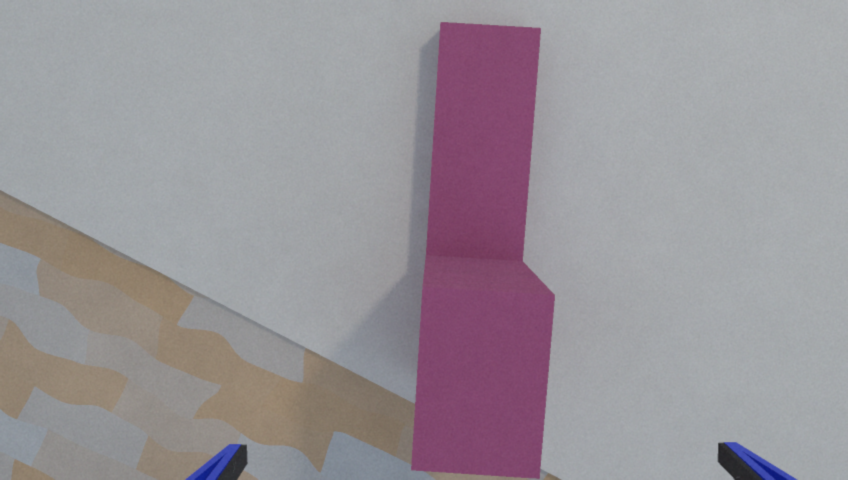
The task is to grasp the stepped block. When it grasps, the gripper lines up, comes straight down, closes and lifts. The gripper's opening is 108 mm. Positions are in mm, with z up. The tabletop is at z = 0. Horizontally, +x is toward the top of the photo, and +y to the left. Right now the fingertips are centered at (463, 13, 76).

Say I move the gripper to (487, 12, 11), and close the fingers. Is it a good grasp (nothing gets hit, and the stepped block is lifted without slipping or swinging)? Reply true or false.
true
